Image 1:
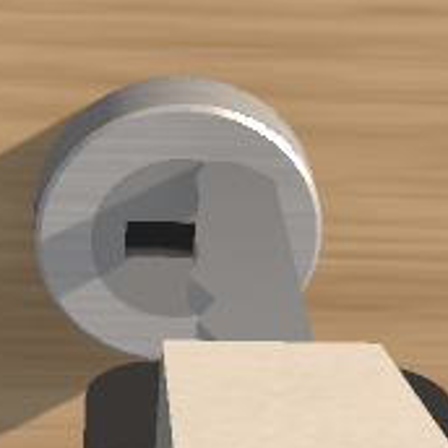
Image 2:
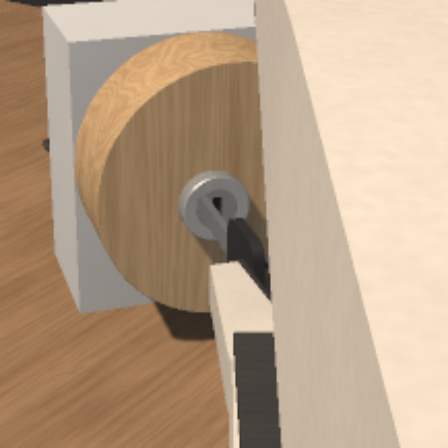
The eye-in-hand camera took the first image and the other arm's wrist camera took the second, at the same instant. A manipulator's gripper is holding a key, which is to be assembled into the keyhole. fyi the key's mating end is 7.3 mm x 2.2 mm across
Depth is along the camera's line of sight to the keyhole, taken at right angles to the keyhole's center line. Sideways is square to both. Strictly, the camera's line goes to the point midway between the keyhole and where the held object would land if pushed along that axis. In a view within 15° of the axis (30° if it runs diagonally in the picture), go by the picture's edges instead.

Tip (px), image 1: x=219, y=175
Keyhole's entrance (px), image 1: x=178, y=239
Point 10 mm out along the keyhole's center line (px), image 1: x=187, y=303
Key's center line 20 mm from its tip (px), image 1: x=244, y=301
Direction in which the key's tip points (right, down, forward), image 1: [0.00, -0.52, 0.85]
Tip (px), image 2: x=200, y=203
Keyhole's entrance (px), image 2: x=217, y=209
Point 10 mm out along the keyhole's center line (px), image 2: x=227, y=222
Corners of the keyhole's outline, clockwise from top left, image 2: x=212, y=197, x=221, y=196, x=221, y=220, x=212, y=221
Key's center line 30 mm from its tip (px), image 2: x=231, y=246
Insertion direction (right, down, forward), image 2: [-0.28, -0.36, 0.89]
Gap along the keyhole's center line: 0.2 mm
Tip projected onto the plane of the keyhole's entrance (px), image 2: x=200, y=203
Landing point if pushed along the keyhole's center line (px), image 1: x=219, y=174

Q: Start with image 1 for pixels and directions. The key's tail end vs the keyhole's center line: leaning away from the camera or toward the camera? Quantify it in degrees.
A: Toward, 1 degree

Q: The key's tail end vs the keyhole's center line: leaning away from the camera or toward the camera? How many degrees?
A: Toward, 1 degree

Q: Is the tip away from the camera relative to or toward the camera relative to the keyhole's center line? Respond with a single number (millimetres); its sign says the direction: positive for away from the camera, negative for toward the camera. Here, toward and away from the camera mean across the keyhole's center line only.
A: -4.8

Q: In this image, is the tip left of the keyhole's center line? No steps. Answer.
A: No

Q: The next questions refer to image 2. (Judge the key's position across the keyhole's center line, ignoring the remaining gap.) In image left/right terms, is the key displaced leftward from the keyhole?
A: Yes

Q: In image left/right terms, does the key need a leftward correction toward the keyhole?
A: No
